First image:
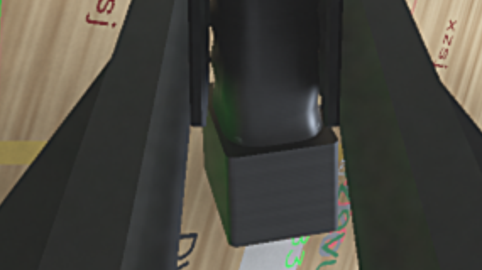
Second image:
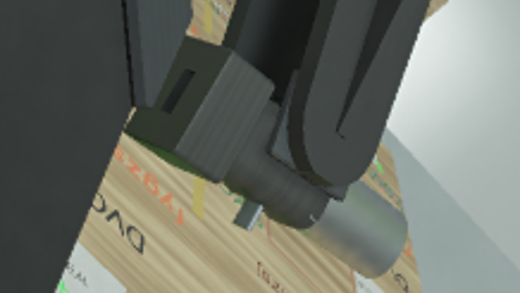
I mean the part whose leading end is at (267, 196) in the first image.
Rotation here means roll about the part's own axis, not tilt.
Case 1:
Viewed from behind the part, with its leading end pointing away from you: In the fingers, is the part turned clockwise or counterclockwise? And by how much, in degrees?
13° counterclockwise
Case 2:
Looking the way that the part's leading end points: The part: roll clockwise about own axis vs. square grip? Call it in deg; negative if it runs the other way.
-13
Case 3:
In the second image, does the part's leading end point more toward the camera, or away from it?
Toward
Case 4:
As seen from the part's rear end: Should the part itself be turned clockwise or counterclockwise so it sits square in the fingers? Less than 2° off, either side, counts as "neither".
Clockwise
